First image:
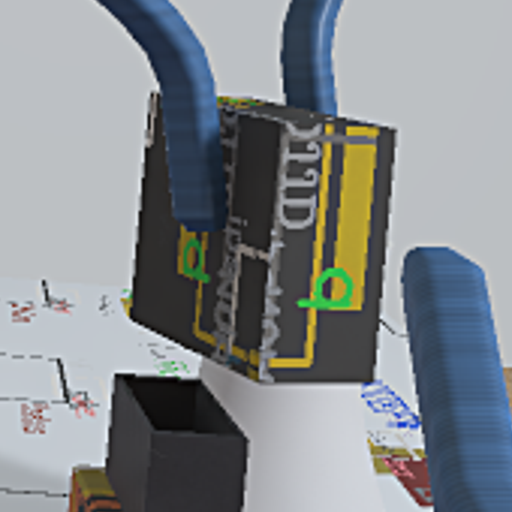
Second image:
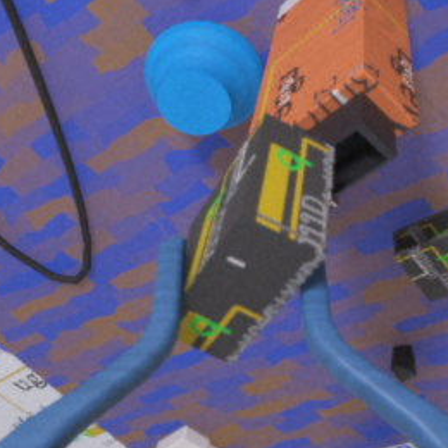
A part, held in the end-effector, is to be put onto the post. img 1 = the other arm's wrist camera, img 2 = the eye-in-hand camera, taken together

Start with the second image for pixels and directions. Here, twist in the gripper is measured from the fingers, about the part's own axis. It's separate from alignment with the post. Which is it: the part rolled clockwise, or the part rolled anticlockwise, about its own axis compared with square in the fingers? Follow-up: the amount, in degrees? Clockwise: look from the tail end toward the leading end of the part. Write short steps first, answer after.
Across its leading end, its midline runs from (225, 170) to (290, 203)
Square in the fingers, that would run from (222, 183) to (295, 190)
So it's rolled about 27° clockwise
So: Clockwise, 27°
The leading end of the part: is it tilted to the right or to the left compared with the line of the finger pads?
Right
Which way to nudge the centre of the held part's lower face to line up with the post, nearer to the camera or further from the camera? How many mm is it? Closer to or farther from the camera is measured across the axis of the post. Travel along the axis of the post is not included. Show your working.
The second image: leading end at (258, 186), post at (323, 177)
The first image: leading end at (244, 350), post at (177, 404)
Let g be the gap along the axis, d the offset away from the second image's camera, and s the offset to the right in the second image
s ≈ -13.7 mm
In the second image it looks 3.3 mm out along the axis: 0.62 g + 0.78 d + 0.06 s = 3.3
In the first image it looks 7.5 mm out along the axis: 0.98 g + 0.14 d - 0.17 s = 7.5
Solving: g = 5.1 mm, d = 1.2 mm
So: Nearer, 1.2 mm
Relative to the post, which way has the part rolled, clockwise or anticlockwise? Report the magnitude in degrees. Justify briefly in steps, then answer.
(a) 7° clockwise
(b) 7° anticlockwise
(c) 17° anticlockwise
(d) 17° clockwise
Across its leading end, its midline runs from (225, 170) to (290, 203)
Matched to the post, that would run from (232, 164) to (284, 208)
So it's rolled about 17° anticlockwise
So: c
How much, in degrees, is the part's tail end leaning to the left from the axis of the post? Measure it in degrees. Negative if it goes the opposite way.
0
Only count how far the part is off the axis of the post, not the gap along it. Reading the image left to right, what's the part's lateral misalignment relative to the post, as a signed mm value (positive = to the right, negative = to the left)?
-13.7 mm
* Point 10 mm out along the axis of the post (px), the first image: (185, 321)
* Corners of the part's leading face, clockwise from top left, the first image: (128, 320), (233, 322), (374, 384), (257, 384)
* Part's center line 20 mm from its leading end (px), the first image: (259, 193)
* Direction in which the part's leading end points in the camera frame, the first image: [-0.09, 1.00, -0.03]
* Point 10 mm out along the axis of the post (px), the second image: (321, 207)
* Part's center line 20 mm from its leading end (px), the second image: (244, 253)
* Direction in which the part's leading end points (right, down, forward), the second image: [0.15, -0.55, 0.82]
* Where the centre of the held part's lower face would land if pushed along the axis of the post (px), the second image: (261, 172)
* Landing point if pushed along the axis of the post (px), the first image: (241, 391)
